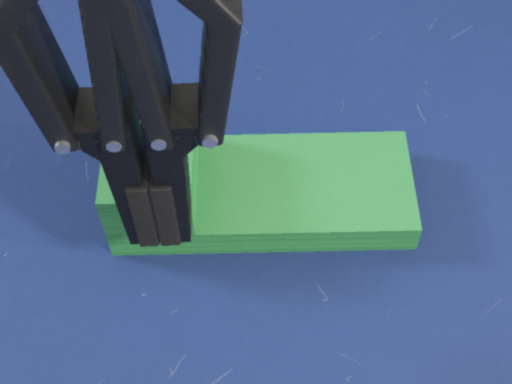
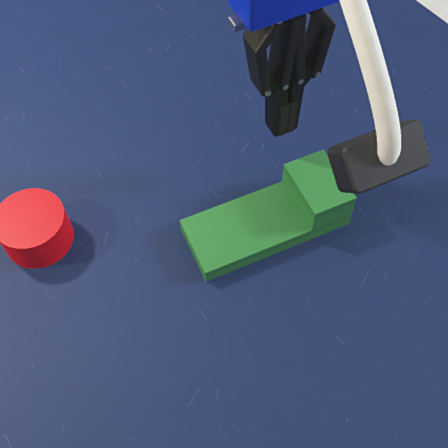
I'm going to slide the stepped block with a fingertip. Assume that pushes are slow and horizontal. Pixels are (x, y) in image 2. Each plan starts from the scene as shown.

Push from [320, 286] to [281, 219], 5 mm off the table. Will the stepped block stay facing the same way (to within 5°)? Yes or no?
Yes

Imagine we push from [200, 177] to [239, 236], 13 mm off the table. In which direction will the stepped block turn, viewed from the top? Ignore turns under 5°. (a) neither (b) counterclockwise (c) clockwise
b

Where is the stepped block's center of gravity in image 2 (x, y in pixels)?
[281, 212]

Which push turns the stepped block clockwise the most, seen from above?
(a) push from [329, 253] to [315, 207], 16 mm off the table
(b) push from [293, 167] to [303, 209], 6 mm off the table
(b)

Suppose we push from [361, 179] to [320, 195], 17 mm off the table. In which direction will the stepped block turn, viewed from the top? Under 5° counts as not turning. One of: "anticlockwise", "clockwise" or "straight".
straight

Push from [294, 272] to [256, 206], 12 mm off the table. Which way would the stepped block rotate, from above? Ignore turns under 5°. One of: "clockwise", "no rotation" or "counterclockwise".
clockwise
